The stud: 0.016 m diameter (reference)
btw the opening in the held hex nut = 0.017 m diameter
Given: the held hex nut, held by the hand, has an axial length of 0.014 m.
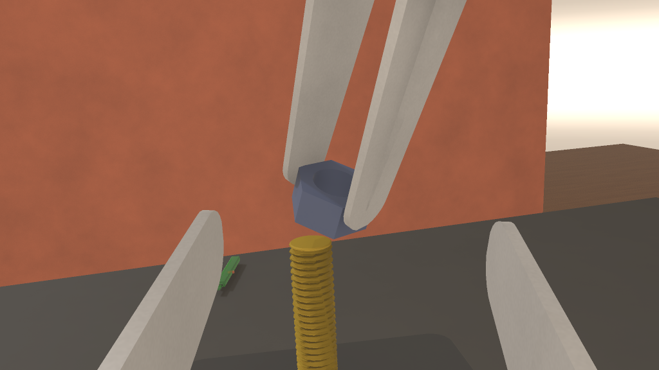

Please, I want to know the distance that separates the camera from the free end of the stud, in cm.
20.0 cm
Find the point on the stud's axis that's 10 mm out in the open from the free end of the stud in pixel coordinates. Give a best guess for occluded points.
[308, 215]
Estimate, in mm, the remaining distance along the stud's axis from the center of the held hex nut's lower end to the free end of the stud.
10.2 mm
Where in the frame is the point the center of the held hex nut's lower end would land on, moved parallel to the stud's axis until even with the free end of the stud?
[329, 240]
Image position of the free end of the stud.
[310, 241]
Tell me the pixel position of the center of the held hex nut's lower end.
[328, 213]
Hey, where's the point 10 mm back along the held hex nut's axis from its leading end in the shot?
[334, 190]
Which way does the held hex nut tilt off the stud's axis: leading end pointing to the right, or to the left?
Left
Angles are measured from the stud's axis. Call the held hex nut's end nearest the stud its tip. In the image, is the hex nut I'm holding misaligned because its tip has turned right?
No
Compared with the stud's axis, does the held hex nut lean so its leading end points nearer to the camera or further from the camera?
Further
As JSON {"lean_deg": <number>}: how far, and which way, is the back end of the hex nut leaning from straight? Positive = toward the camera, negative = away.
{"lean_deg": 21}
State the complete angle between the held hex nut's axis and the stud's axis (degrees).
26 degrees
